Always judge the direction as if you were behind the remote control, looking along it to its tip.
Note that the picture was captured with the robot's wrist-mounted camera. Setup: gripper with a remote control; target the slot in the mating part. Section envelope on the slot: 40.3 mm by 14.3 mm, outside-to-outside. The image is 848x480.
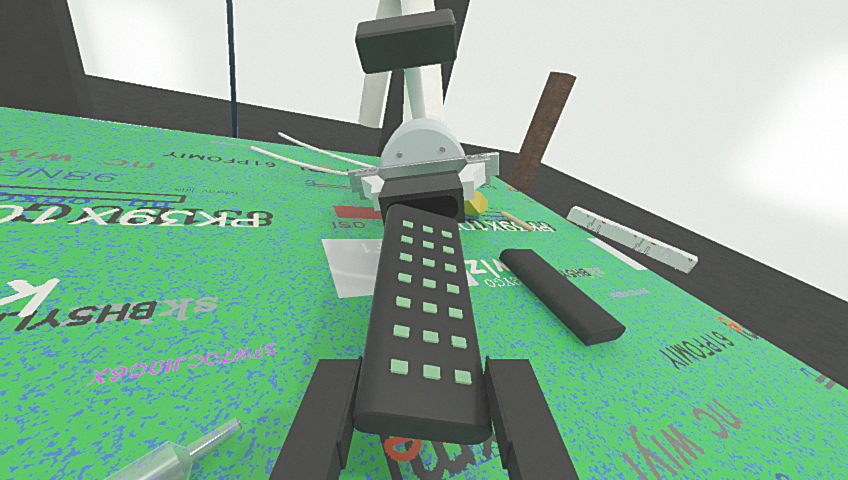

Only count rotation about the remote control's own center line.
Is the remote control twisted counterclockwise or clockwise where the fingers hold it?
Clockwise
